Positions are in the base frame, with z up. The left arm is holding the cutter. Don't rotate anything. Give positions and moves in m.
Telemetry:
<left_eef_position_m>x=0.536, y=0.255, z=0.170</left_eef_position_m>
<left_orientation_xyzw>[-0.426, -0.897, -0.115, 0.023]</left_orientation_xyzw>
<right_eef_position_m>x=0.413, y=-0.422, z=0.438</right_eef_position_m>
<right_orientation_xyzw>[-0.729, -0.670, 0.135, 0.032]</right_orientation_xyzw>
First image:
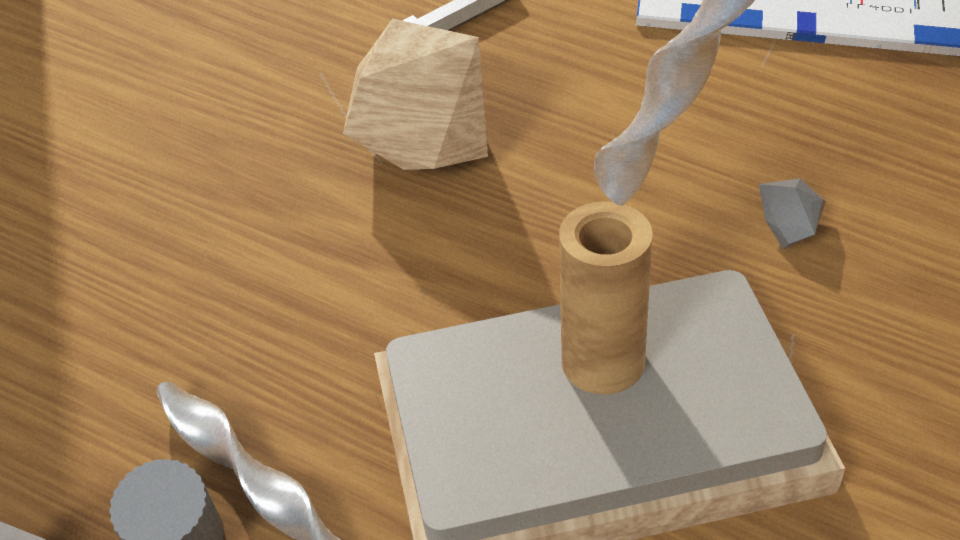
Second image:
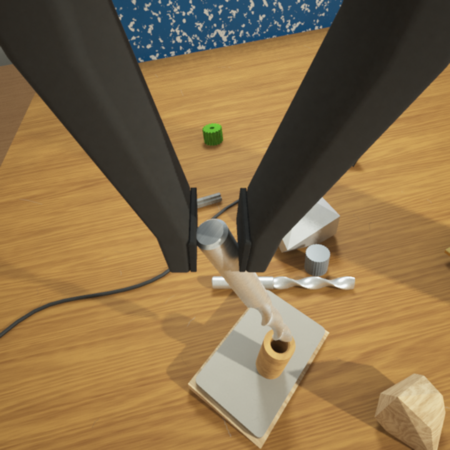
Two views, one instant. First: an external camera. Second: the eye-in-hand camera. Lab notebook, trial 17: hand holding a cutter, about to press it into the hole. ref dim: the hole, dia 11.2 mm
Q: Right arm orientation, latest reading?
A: [-0.729, -0.670, 0.135, 0.032]

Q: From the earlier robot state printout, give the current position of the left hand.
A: x=0.536, y=0.255, z=0.170
